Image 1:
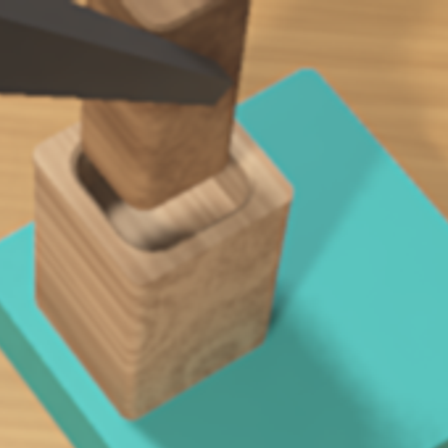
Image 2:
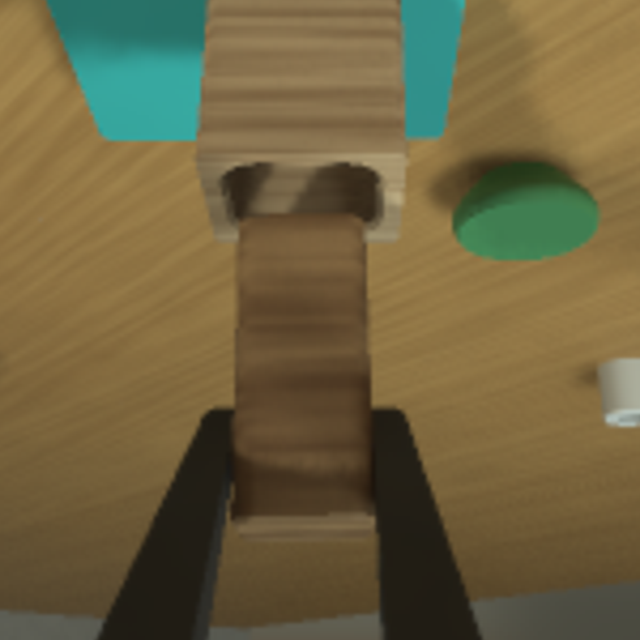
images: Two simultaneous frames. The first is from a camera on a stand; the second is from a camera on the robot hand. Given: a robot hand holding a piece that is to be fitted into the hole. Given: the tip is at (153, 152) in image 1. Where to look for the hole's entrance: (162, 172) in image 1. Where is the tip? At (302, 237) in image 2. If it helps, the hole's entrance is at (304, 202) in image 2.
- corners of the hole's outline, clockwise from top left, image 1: (61, 155), (180, 88), (264, 189), (143, 259)
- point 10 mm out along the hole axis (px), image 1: (165, 139)
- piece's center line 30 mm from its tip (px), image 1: (164, 36)
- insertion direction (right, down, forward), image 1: [0.02, 0.38, 0.93]
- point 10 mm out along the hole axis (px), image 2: (303, 254)
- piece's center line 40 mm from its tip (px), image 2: (304, 481)
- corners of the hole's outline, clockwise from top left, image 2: (222, 166), (380, 165), (376, 234), (237, 234)
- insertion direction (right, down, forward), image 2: [0.00, -0.87, 0.49]
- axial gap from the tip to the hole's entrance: 8.0 mm
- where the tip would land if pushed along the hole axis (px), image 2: (303, 196)
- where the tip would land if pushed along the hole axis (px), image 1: (151, 178)
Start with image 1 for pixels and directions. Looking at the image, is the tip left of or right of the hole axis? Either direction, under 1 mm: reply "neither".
left
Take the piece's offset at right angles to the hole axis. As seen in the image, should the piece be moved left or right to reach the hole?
Right
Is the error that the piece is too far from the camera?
No
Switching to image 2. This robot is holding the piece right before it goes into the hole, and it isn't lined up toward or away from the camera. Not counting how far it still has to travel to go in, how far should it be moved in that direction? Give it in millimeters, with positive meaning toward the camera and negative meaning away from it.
-2.3 mm
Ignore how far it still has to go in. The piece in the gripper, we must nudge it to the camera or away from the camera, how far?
Away from the camera, 2.3 mm.
